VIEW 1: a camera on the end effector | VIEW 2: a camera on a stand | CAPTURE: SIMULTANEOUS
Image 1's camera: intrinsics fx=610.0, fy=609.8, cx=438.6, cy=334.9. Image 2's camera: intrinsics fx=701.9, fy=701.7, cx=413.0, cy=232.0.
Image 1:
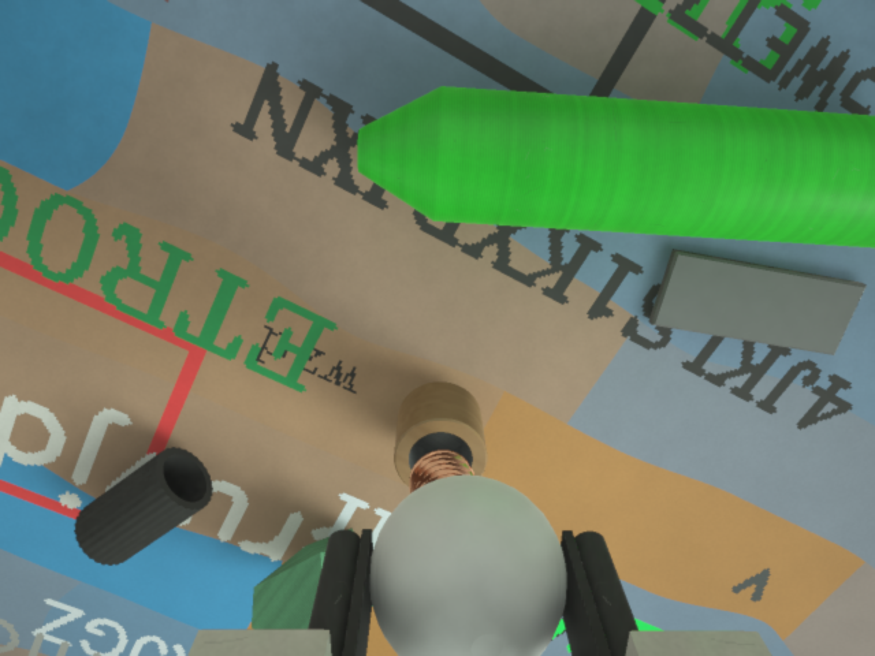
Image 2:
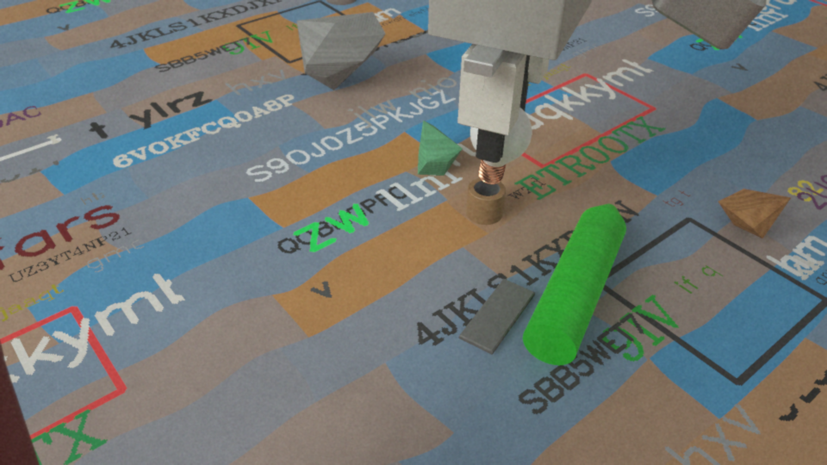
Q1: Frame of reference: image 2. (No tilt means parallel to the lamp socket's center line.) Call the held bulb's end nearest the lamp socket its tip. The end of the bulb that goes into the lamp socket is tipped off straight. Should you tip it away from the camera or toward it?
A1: toward

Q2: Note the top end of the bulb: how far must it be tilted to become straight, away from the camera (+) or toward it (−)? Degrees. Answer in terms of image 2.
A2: 9°

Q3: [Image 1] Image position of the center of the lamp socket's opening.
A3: (440, 459)

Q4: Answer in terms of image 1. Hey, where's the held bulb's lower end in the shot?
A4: (440, 478)

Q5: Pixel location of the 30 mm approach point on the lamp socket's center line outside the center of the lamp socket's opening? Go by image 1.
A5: (442, 554)

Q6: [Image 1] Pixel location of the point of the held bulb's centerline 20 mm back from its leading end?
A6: (455, 532)

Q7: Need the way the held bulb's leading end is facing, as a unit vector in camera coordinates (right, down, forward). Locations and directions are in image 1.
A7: [-0.13, -0.26, 0.96]

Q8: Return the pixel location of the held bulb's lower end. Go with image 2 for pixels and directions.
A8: (490, 175)

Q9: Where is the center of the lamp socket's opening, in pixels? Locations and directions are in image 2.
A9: (486, 188)

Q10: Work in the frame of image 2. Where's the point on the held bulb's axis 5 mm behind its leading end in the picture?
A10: (492, 169)

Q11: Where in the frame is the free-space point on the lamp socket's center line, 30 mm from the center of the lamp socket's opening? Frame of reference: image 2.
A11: (491, 143)

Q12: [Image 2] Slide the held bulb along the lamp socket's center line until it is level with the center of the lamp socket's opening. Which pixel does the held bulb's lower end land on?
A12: (489, 188)

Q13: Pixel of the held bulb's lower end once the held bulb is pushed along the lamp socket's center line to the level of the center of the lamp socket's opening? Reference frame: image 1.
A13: (440, 454)
